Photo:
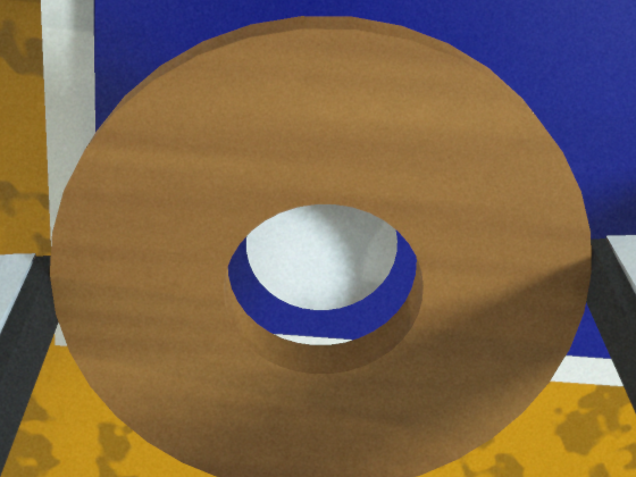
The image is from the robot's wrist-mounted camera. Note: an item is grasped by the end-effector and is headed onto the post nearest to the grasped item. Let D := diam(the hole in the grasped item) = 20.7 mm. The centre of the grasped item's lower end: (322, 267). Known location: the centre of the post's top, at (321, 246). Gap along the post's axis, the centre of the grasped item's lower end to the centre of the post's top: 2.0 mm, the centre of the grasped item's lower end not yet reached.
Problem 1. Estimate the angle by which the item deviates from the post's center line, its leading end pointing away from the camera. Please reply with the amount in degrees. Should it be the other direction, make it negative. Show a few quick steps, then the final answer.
Leading end at (322, 267)
10 mm back along its center line: (325, 320)
If it were straight, that would be at (323, 319)
The difference has a component of 0.9 px away from the camera
At about 8.59 px/mm, that's 0.9 / 8.59 = 0.1 mm
Its back end leans asin(0.1 / 10) = 1° that way, so its leading end points toward the camera
Answer: -1
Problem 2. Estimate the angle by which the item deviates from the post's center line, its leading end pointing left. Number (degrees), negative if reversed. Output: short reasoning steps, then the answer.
Leading end at (322, 267)
10 mm back along its center line: (325, 320)
If it were straight, that would be at (323, 319)
The difference has a component of 1.2 px right
At about 10.22 px/mm, that's 1.2 / 10.22 = 0.1 mm
Its back end leans asin(0.1 / 10) = 1° that way, so its leading end points left
Answer: 1
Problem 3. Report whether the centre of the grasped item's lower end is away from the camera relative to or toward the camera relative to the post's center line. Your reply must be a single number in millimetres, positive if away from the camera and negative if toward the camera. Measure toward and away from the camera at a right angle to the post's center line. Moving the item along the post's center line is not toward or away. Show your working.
Leading end at (322, 267), post at (321, 246)
Gap along the axis ≈ 2.0 mm
Pushed straight on, it lands at (322, 258)
Its miss has a component of 12.2 px away from the camera
Scale that way ≈ 7.88 px/mm
Offset = 12.2 / 7.88 = 1.5 mm
Answer: 1.5
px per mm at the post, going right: 9.0
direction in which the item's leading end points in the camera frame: [-0.03, -0.42, 0.91]
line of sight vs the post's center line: 29 degrees
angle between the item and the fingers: 8 degrees
